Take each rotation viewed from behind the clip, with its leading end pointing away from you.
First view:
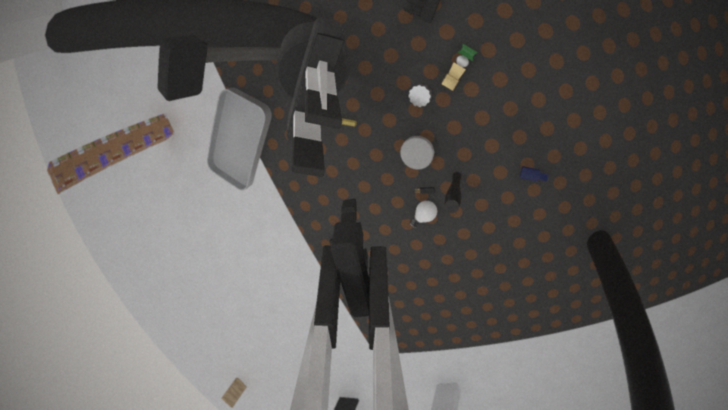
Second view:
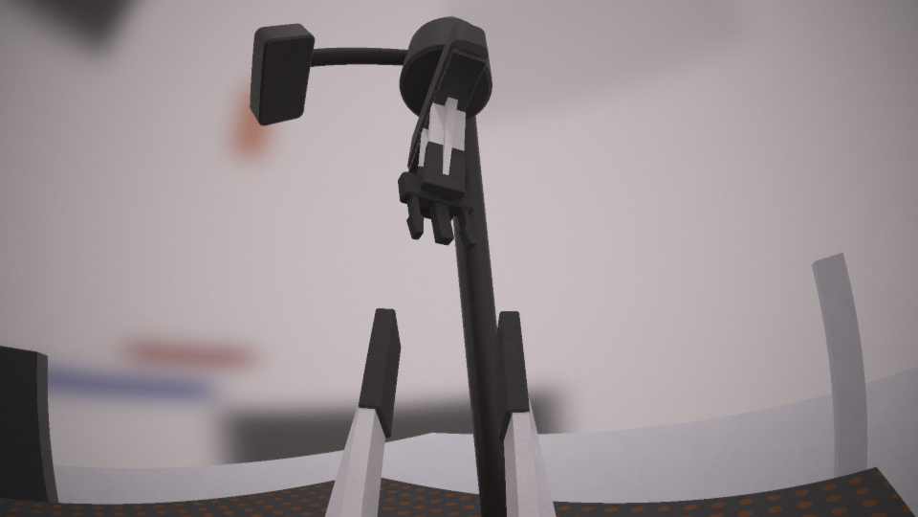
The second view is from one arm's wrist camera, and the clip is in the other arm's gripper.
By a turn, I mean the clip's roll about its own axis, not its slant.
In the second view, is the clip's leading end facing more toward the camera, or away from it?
toward
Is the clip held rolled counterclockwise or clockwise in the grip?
counterclockwise
